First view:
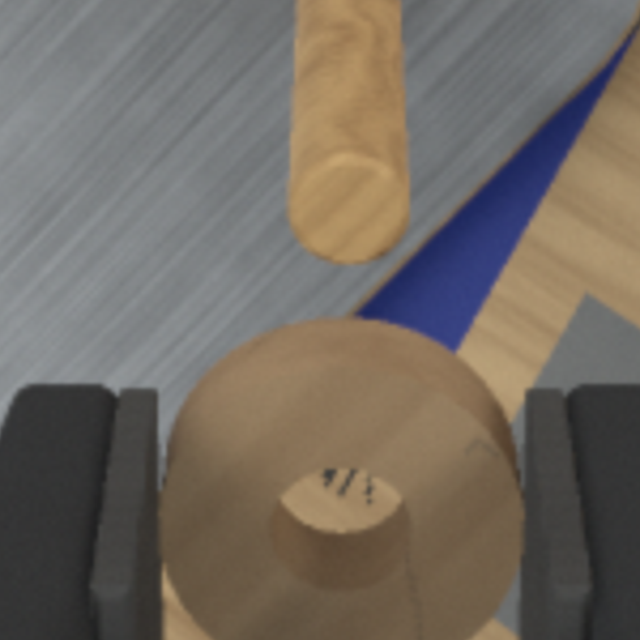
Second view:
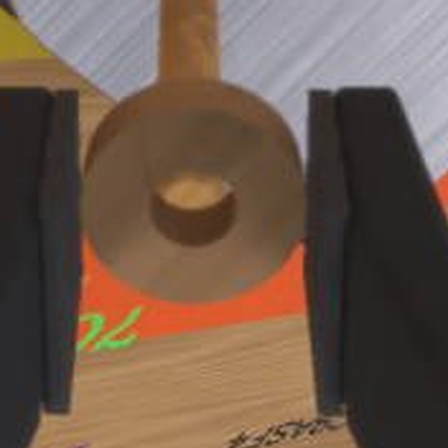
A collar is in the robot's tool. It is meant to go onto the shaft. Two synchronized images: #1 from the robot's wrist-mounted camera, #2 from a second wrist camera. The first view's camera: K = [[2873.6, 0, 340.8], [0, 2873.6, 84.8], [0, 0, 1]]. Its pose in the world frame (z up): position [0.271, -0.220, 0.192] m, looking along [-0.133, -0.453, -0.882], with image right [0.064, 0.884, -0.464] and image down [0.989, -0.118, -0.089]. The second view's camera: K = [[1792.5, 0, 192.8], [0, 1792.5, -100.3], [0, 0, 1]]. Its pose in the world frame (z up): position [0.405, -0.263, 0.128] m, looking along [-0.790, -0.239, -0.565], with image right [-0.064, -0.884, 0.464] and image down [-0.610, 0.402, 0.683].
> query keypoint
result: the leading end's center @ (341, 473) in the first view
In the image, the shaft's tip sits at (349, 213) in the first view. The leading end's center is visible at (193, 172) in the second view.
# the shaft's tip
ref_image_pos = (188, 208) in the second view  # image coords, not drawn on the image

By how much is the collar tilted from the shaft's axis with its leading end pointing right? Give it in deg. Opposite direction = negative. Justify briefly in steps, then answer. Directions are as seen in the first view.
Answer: Leading end at (341, 473)
10 mm back along its center line: (340, 575)
If it were straight, that would be at (341, 575)
The difference has a component of 0.5 px left
At about 20.38 px/mm, that's 0.5 / 20.38 = 0.0 mm
Its back end leans asin(0.0 / 10) = 0° that way
So: 0
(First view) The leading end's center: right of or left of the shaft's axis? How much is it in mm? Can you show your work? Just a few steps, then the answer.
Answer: Leading end at (341, 473), shaft at (349, 213)
Gap along the axis ≈ 10.5 mm
Pushed straight on, it lands at (341, 378)
Its miss has a component of 7.2 px left
Scale that way ≈ 18.17 px/mm
Offset = 7.2 / 18.17 = 0.4 mm
So: left, 0.4 mm
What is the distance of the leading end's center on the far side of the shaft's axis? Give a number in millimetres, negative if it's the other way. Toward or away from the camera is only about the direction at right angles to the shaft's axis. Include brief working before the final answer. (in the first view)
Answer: The first view: leading end at (341, 473), shaft at (349, 213)
The second view: leading end at (193, 172), shaft at (188, 208)
Let g be the gap along the axis, d the offset away from the first view's camera, and s the offset to the right in the first view
s ≈ -0.4 mm
In the first view it looks 13.6 mm out along the axis: 0.42 g + 0.91 d = 13.6
In the second view it looks -2.9 mm out along the axis: 0.53 g - 0.85 d = -2.9
Solving: g = 10.6 mm, d = 10.0 mm
So: 10.0
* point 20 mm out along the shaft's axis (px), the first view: (349, 388)
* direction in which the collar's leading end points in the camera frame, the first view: [0.00, -0.38, 0.93]
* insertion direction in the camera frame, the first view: [0.00, -0.38, 0.93]
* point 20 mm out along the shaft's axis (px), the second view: (188, 340)
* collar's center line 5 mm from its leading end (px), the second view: (193, 204)
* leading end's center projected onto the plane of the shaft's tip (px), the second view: (193, 111)
